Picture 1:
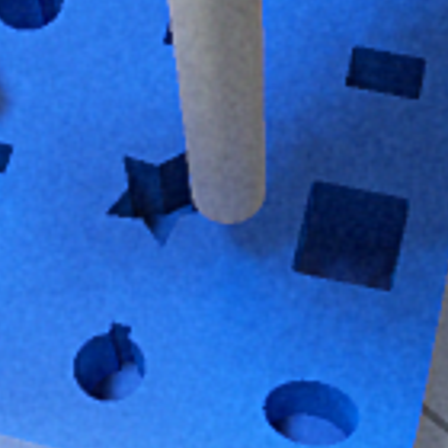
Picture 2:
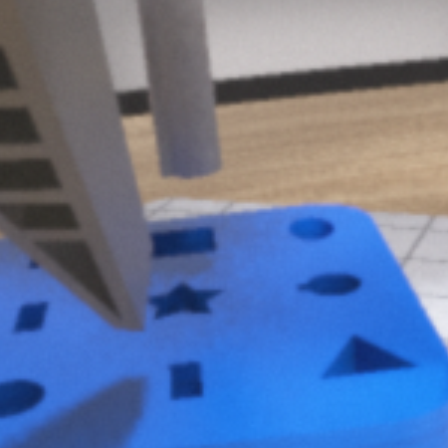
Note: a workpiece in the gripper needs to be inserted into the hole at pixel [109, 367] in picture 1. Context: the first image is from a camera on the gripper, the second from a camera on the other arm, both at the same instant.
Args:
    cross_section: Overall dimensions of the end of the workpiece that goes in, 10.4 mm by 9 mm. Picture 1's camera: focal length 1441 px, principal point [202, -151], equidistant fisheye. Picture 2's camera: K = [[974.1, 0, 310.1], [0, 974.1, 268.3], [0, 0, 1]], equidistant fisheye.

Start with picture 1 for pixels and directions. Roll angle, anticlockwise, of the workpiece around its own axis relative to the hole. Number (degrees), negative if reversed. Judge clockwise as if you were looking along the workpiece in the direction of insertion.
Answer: 14
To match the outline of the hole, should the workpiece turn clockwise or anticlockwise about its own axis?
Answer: clockwise
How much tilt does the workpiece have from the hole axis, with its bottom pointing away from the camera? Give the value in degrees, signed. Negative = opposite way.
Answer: -2
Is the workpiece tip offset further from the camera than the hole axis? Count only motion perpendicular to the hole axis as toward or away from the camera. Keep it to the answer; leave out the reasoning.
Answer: yes
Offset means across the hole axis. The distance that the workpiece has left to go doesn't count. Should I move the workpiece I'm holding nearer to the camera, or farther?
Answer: I should move it nearer.
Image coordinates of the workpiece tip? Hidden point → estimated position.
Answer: [228, 189]
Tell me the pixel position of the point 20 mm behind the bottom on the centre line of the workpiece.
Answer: [223, 114]
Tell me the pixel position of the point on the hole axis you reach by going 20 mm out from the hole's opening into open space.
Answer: [93, 322]
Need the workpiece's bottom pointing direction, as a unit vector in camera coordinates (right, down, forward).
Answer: [0.04, 0.61, 0.79]
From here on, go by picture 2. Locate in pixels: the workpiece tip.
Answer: [196, 169]
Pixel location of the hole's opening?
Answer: [333, 284]
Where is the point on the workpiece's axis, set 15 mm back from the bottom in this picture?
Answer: [184, 82]
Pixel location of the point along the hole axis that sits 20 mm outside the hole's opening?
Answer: [327, 168]
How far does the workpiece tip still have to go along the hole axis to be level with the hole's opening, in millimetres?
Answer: 18.6 mm
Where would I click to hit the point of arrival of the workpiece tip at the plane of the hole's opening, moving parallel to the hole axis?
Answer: [206, 271]
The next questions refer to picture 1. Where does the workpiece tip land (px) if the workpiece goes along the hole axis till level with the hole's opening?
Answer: [230, 242]
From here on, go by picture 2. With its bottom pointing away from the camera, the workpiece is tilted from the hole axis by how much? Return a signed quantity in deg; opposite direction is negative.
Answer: 1
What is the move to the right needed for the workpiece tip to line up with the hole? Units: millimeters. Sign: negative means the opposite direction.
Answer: 21.3
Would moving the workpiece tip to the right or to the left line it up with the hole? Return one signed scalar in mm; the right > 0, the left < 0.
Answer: 21.3
